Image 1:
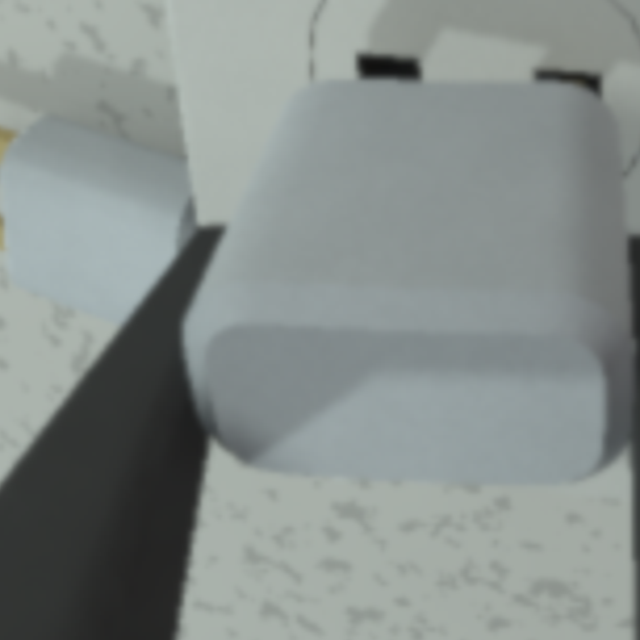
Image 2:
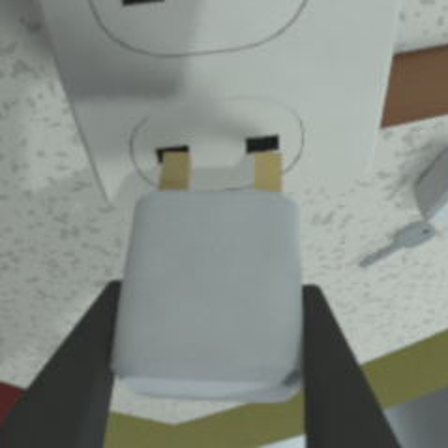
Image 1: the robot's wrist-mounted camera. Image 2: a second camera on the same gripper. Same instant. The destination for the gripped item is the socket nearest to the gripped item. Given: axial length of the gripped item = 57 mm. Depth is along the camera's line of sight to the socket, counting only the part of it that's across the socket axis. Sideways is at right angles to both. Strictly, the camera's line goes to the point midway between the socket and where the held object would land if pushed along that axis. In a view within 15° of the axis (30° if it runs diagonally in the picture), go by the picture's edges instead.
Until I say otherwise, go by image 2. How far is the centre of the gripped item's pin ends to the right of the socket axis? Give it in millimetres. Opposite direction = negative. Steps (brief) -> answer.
Tip at [223, 156], socket at [217, 149]
Gap along the axis ≈ 2.4 mm
Pushed straight in, it lands at [222, 148]
Its miss has a component of 4.6 px right
Scale that way ≈ 4.09 px/mm
Offset = 4.6 / 4.09 = 1.1 mm
=> 1.1
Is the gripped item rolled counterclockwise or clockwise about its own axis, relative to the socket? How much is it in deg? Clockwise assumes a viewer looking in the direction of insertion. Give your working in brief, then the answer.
Across its tip, its midline runs from [165, 155] to [281, 156]
Matched to the socket, that would run from [165, 155] to [281, 156]
So it's rolled about 0°
=> 0°
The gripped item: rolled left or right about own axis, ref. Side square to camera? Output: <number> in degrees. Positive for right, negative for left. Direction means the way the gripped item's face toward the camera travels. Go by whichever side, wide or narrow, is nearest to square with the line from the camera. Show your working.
Across its tip, its midline runs from [165, 155] to [281, 156]
Square to the camera, that would run from [164, 151] to [281, 160]
So it's rolled about 7° left
=> -7
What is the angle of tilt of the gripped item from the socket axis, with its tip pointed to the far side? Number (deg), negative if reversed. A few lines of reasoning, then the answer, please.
If it were straight, the gripped item would be seen about 50° from end-on
It's seen about 53° from end-on
Its rear end leans 53 - 50 = 3° to the far side, so its tip points to the near side
=> -3
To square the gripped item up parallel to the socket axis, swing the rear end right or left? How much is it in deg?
Right, 9°
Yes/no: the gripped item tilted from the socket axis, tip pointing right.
Yes
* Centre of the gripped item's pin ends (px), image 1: [463, 94]
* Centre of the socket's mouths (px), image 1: [476, 85]
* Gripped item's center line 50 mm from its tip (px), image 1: [413, 357]
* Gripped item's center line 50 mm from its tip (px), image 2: [208, 358]
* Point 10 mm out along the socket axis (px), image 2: [221, 182]
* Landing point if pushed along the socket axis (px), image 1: [467, 85]
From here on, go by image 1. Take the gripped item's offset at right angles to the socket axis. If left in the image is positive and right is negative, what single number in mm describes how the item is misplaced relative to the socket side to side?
+0.9 mm
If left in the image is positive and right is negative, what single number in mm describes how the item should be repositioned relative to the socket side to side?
-0.9 mm
